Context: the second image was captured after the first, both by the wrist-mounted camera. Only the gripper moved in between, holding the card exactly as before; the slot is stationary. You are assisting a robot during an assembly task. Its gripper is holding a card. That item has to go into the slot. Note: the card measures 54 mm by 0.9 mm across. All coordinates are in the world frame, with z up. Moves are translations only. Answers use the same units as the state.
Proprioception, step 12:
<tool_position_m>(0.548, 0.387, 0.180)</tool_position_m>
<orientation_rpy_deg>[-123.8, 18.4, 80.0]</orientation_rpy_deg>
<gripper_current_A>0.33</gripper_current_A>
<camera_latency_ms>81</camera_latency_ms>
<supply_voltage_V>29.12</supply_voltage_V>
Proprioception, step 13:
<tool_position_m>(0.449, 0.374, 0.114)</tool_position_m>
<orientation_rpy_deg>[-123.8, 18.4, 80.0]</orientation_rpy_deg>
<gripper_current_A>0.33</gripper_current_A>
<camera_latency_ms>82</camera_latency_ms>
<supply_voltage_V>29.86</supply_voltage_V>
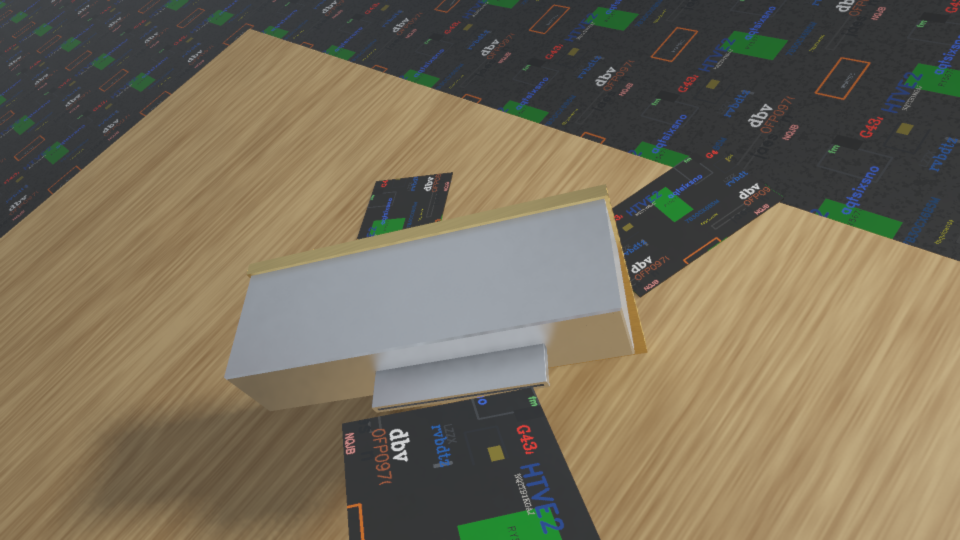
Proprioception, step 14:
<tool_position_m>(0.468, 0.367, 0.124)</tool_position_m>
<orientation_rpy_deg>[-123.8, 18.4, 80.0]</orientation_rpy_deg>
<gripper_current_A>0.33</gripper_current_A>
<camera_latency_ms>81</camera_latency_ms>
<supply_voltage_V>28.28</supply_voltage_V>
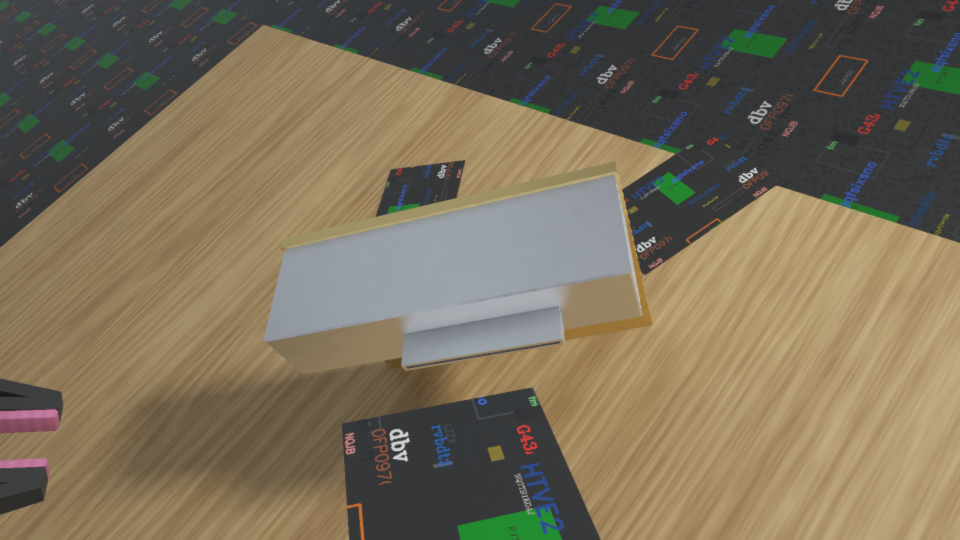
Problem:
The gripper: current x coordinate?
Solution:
0.468
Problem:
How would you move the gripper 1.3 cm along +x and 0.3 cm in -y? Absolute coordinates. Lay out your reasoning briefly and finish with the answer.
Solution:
Now at (0.468, 0.367, 0.124)
Move by (0.013, -0.003, 0.000)
x: 0.468 + 0.013 = 0.481
y: 0.367 - 0.003 = 0.364
z: 0.124 + 0.000 = 0.124
Answer: (0.481, 0.364, 0.124)
